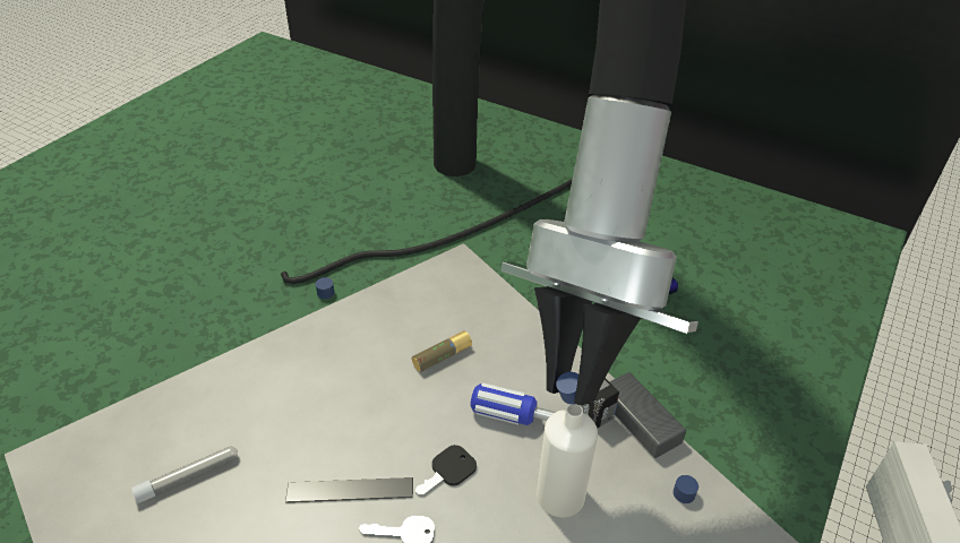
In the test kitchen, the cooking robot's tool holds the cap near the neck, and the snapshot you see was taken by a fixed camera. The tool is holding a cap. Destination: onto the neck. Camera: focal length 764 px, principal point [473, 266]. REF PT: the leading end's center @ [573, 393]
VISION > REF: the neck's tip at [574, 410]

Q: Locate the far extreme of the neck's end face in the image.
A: [575, 403]
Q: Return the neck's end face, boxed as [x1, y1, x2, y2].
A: [565, 403, 583, 417]
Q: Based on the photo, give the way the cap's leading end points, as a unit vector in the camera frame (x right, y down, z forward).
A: [0.31, 0.67, 0.67]
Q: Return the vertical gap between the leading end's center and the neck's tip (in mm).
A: 16.3 mm
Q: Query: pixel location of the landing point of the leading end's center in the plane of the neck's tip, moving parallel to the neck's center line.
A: [570, 410]
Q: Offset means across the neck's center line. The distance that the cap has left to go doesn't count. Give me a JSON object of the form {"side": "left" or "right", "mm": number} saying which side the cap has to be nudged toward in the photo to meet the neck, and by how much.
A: {"side": "right", "mm": 2.1}
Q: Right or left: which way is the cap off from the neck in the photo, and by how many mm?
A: Left, 2.1 mm
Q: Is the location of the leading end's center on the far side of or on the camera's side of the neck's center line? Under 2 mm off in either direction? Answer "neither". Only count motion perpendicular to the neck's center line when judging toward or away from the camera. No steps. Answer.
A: neither
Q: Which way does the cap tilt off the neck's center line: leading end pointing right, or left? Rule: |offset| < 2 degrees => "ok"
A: Right
